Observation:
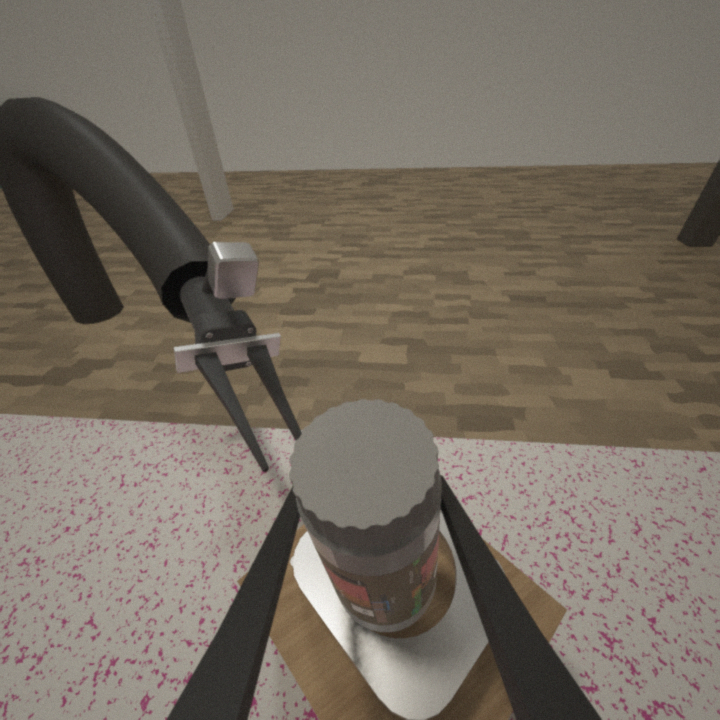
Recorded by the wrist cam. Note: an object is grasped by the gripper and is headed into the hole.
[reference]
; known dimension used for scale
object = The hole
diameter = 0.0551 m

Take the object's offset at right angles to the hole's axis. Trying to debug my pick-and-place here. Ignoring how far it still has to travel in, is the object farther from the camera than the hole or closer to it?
Closer
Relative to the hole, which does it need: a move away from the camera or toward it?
away
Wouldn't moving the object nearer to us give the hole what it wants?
No
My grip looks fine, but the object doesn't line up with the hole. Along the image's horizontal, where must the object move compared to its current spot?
To the right of it.
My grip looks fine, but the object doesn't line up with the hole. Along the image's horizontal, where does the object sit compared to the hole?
To the left of it.
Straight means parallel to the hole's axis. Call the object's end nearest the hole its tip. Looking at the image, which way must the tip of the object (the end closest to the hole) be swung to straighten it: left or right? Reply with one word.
left
